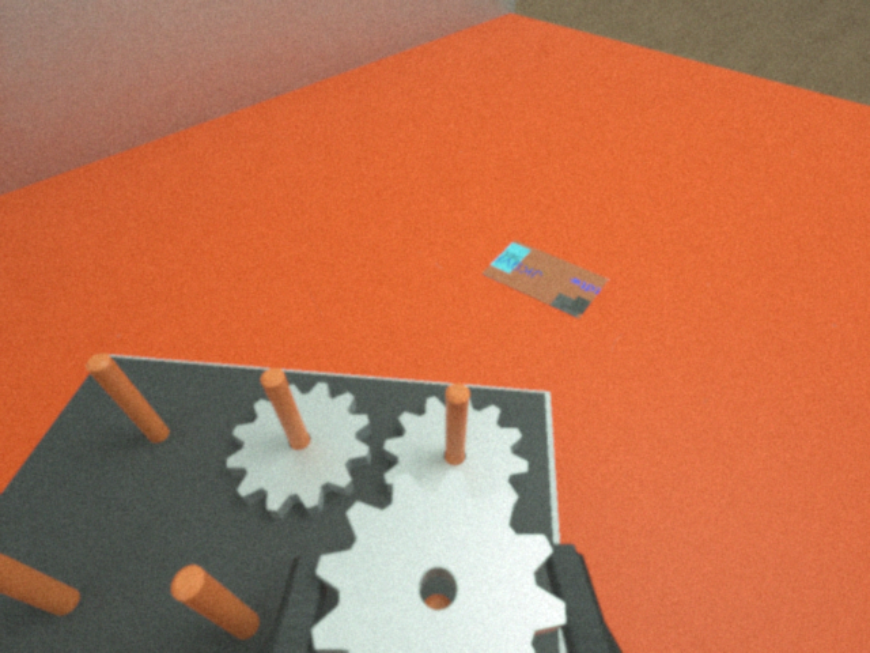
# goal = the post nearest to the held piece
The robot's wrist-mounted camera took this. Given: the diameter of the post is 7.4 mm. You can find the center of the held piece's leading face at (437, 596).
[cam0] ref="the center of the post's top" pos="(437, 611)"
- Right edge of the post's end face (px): (448, 611)
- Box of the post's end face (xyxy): [427, 599, 448, 623]
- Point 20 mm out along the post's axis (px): (436, 586)
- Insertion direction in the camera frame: [0.01, 0.68, 0.73]
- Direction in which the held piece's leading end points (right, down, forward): [-0.01, 0.68, 0.74]
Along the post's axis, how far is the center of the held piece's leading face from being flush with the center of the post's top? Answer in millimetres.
Hard to tell when looking along the axis: roughly 0 to 13 mm. A look from the side would help.
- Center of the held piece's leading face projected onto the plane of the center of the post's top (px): (437, 598)
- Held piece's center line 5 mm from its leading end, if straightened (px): (437, 591)
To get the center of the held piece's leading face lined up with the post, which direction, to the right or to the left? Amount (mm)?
0.0 mm
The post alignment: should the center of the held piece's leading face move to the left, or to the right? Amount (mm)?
0.0 mm
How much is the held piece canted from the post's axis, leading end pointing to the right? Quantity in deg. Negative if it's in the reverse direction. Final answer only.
-1
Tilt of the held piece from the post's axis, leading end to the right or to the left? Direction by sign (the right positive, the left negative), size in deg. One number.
-1
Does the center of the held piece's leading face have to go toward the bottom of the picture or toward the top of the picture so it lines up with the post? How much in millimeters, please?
Down, 2.6 mm
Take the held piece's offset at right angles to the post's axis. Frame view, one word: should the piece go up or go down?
down
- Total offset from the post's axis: 2.6 mm
